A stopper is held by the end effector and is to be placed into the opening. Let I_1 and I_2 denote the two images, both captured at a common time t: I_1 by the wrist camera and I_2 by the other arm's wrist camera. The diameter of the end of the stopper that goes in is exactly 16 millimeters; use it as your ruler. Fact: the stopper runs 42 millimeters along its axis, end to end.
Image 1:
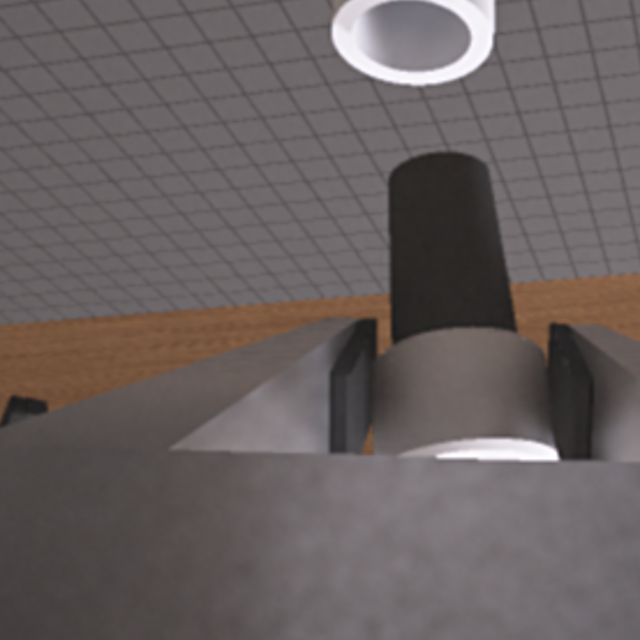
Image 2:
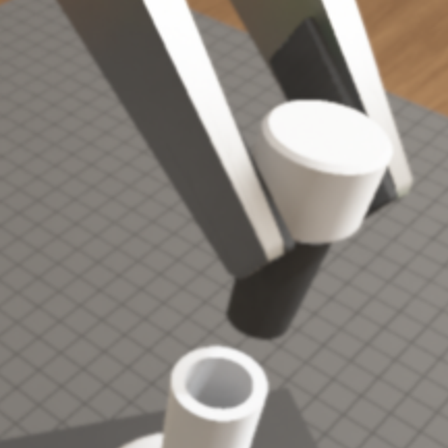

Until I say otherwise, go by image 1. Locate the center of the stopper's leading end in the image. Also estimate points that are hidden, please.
[439, 178]
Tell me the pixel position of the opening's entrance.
[412, 37]
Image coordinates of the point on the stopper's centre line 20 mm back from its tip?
[452, 313]
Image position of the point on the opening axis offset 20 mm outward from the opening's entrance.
[406, 160]
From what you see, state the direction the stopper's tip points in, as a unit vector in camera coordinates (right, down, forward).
[-0.09, -0.91, 0.40]
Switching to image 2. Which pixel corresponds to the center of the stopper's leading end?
[258, 317]
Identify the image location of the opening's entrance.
[218, 382]
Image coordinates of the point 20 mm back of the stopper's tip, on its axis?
[287, 238]
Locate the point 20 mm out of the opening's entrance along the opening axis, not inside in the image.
[233, 322]
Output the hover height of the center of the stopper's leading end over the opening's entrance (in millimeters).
21 mm
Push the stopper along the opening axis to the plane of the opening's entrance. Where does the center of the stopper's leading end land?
[240, 381]
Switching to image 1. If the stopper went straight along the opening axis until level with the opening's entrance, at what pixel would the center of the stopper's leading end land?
[443, 49]
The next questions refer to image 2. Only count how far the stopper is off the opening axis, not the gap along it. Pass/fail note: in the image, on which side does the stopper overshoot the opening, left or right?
Right
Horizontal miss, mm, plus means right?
5 mm
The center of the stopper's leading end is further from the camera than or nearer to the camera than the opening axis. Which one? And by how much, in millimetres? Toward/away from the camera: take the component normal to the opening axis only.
further, 2 mm
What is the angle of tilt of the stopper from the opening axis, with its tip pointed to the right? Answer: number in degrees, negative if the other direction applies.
-4
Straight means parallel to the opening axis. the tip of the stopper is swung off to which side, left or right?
left
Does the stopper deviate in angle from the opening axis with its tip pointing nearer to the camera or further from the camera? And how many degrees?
nearer, 5 degrees
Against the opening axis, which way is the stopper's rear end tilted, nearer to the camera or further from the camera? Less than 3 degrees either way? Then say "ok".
further
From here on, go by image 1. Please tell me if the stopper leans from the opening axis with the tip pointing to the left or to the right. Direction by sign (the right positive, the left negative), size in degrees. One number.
-7
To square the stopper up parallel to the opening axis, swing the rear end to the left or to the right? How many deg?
left, 7 degrees
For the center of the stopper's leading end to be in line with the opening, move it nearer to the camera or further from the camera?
nearer
